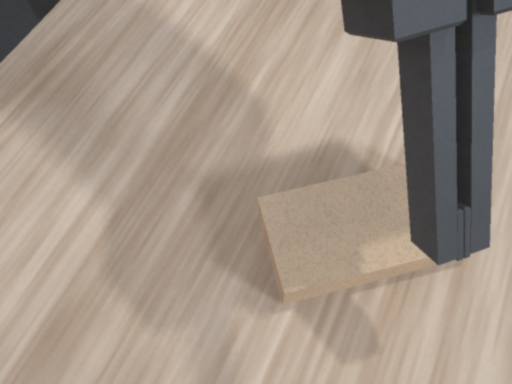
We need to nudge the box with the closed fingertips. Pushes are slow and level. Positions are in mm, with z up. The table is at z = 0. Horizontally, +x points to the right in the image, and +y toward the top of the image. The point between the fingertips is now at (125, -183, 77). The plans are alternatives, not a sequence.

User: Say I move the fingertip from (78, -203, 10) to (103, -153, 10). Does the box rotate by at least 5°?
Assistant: Yes.

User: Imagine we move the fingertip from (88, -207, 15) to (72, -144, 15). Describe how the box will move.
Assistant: It slides, and turns clockwise by about 45° (seen from above).

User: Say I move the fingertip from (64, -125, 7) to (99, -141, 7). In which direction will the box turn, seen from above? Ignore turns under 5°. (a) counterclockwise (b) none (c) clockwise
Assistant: a
